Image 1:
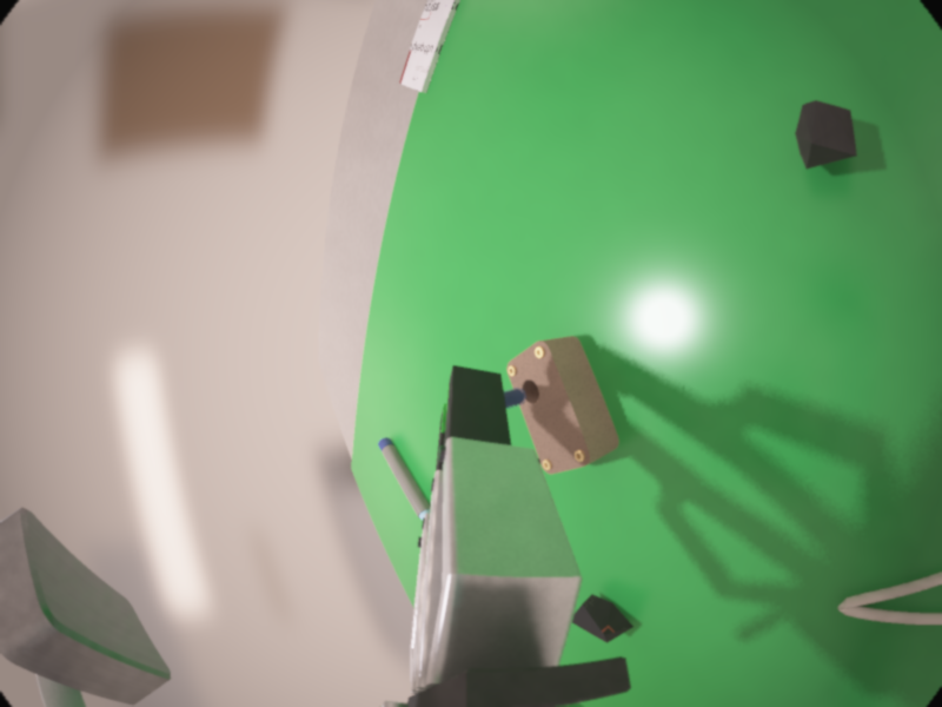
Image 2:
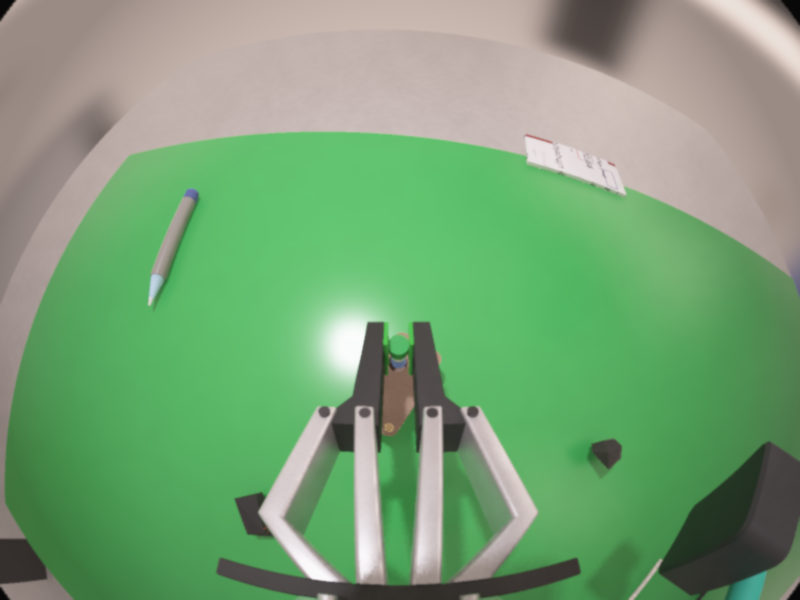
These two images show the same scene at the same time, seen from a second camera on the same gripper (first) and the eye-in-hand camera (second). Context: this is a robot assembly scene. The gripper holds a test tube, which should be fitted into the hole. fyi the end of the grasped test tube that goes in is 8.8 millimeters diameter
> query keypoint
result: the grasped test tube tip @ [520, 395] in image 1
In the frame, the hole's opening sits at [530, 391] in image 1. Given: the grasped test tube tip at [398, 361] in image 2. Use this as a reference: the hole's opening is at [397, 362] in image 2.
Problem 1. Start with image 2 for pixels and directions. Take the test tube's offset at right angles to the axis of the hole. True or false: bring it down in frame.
False

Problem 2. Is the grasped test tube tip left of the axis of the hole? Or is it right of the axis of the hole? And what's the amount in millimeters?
1 mm right

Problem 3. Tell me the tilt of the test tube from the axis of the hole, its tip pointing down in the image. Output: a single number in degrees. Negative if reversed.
0

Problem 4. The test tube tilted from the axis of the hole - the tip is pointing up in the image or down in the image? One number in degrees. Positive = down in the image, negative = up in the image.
0
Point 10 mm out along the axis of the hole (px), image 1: [515, 395]
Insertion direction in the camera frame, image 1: [0.83, -0.14, 0.54]
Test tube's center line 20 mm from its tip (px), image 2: [398, 352]
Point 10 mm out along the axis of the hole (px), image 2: [397, 358]
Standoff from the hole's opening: 8 mm
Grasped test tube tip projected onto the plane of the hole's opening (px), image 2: [398, 364]
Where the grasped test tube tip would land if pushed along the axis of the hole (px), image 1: [532, 392]

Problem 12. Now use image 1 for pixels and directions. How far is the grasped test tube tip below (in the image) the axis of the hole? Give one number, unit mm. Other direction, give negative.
1
